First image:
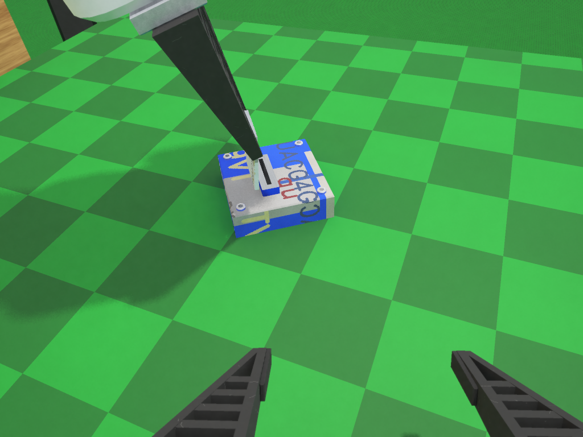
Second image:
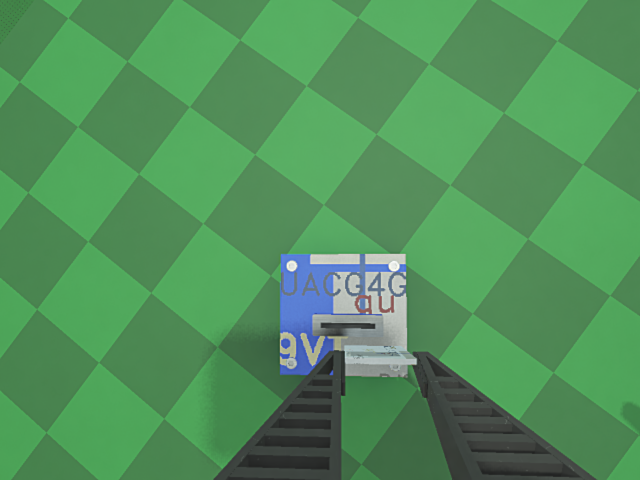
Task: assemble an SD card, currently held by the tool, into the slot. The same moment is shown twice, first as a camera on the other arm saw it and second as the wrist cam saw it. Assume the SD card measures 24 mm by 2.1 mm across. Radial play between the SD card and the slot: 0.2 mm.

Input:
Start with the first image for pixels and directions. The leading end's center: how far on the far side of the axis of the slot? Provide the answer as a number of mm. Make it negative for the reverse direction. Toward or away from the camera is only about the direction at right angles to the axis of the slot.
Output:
-11.5

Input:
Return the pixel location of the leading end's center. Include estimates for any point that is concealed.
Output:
(252, 175)

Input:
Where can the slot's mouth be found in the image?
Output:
(264, 171)

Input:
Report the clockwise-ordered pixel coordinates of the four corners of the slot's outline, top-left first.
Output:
(258, 159), (262, 158), (271, 184), (267, 184)

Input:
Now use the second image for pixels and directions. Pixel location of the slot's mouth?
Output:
(347, 325)

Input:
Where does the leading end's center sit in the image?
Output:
(372, 348)

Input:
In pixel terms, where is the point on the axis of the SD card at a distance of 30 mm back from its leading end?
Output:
(380, 360)

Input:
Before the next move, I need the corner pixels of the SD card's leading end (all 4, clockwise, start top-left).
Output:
(344, 345), (401, 346), (401, 351), (344, 350)

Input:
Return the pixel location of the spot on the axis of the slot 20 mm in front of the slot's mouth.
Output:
(347, 333)

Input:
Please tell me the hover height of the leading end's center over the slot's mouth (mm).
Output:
6.8 mm

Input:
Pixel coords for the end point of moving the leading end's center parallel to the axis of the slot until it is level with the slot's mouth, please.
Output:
(371, 345)

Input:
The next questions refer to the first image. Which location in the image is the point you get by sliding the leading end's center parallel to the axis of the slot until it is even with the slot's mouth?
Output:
(253, 185)

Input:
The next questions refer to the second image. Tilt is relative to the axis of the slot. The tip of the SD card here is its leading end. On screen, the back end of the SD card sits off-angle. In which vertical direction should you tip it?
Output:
Down

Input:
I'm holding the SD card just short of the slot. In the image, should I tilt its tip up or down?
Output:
Up

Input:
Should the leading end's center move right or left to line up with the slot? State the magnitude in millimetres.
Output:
Left, 10.6 mm

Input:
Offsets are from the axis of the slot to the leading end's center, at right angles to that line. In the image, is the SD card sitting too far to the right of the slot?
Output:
Yes
